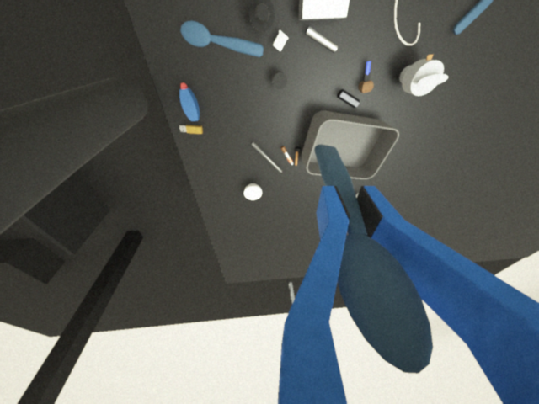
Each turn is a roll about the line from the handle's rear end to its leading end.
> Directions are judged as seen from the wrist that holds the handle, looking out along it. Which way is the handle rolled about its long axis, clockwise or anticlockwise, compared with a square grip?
Clockwise
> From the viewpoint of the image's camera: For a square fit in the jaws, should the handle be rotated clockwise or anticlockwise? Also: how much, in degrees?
10 deg anticlockwise
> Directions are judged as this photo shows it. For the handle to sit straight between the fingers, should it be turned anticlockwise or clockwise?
Anticlockwise
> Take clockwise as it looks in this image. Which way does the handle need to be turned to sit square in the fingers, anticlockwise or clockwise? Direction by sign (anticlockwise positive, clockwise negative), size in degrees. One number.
+10
